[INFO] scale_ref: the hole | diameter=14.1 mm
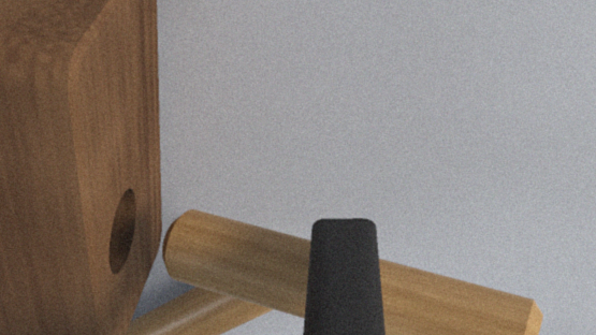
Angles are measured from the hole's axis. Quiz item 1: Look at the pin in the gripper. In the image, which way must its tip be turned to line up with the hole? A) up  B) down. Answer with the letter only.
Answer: B

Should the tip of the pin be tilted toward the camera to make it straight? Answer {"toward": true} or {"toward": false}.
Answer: {"toward": true}

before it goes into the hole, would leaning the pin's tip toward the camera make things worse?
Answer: no
